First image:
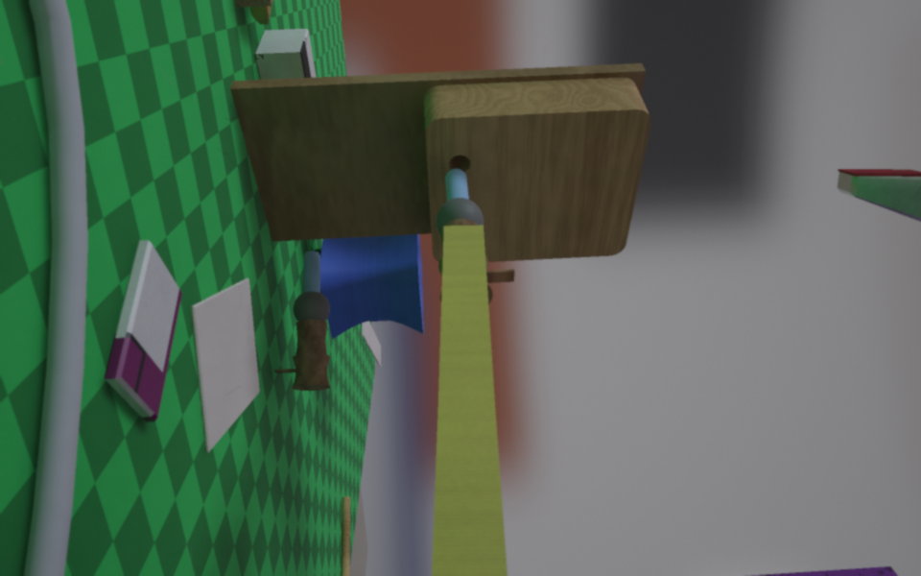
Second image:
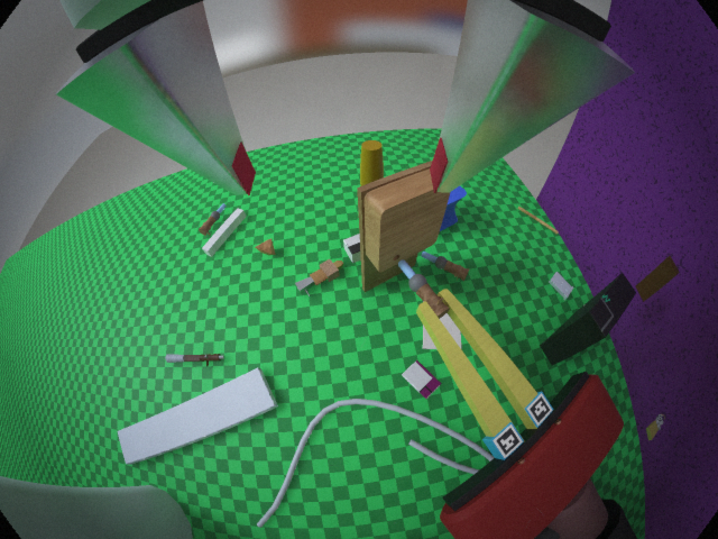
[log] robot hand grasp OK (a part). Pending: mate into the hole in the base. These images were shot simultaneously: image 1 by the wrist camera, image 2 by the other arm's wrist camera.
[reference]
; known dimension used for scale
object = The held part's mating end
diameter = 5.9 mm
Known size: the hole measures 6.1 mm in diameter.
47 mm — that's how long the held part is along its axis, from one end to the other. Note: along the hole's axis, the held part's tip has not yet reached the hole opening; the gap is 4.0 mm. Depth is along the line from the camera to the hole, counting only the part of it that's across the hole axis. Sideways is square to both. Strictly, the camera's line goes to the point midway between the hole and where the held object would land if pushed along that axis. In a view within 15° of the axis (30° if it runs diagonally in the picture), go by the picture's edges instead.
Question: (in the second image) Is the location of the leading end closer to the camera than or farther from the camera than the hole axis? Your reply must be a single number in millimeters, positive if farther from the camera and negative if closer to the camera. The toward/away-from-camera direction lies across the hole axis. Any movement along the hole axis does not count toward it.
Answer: 1.6
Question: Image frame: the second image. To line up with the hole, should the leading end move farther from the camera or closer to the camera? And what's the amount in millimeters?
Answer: closer, 1.6 mm
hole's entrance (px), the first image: (459, 164)
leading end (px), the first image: (455, 175)
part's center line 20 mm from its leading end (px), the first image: (459, 221)
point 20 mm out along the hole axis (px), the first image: (464, 208)
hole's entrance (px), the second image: (396, 257)
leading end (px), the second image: (400, 262)
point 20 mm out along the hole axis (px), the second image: (413, 278)
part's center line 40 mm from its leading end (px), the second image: (435, 305)
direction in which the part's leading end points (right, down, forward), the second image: [-0.50, -0.72, 0.48]
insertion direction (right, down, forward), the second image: [-0.50, -0.72, 0.48]
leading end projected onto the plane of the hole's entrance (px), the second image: (397, 258)
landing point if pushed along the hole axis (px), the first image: (455, 167)
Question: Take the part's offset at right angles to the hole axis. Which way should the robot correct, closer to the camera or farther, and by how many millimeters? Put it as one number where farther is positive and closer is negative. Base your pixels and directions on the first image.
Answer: -0.9 mm
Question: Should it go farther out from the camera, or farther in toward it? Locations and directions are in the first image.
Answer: Farther in toward the camera, 0.9 mm.
